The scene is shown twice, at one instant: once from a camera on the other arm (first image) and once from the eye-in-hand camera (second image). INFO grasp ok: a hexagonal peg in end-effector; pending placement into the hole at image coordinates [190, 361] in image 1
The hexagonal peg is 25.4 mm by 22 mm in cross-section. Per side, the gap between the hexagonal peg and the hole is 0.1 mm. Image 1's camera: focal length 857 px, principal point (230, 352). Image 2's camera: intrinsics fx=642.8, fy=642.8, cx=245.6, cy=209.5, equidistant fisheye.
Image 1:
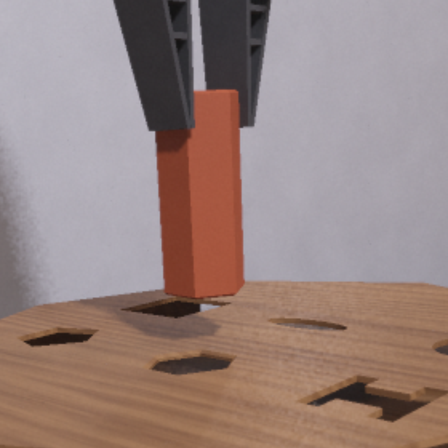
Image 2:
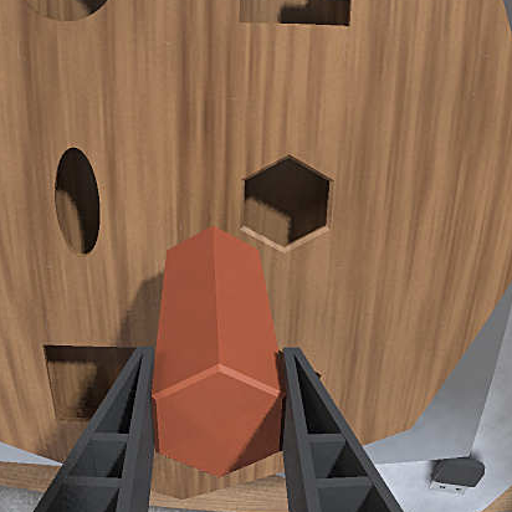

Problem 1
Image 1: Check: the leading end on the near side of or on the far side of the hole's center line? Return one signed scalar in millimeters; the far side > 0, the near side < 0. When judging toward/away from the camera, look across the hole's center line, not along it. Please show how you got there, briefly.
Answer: Image 1: leading end at (205, 290), hole at (190, 361)
Image 2: leading end at (212, 272), hole at (286, 205)
Let g be the gap along the axis, d the offset away from image 1's camera, and s the offset to the right in image 1
s ≈ 5.5 mm
In image 1 it looks 21.1 mm out along the axis: 0.97 g + 0.26 d = 21.1
In image 2 it looks -21.7 mm across the axis (right is positive): -0.89 d - 0.46 s = -21.7
Solving: g = 16.0 mm, d = 21.5 mm
Final answer: 21.5
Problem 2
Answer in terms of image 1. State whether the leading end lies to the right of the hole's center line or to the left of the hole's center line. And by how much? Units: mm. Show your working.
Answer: Leading end at (205, 290), hole at (190, 361)
Gap along the axis ≈ 16.2 mm
Pushed straight in, it lands at (208, 342)
Its miss has a component of 18.6 px right
Scale that way ≈ 3.38 px/mm
Offset = 18.6 / 3.38 = 5.5 mm
Final answer: Right, 5.5 mm
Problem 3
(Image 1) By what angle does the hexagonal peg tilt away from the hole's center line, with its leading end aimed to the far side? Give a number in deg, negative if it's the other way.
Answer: 2
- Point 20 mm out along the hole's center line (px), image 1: (186, 292)
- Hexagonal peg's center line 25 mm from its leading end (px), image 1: (201, 208)
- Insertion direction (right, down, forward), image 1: [0.05, 0.97, 0.25]
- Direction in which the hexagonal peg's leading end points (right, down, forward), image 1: [0.04, 0.96, 0.28]
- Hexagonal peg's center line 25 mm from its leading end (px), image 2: (214, 325)
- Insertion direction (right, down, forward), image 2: [-0.04, -0.39, 0.92]
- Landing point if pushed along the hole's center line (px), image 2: (212, 243)
